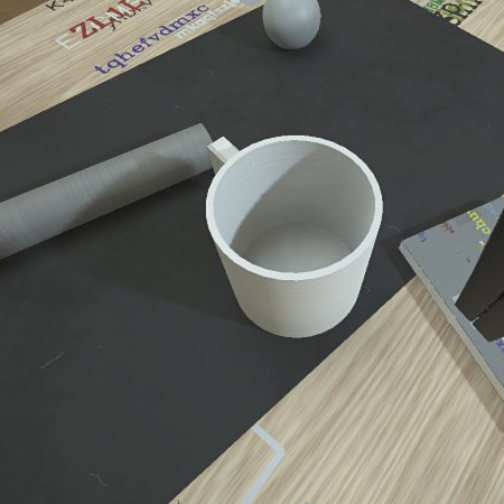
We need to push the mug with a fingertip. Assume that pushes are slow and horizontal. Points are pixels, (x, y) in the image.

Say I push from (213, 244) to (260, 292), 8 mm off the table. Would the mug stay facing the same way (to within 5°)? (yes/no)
no
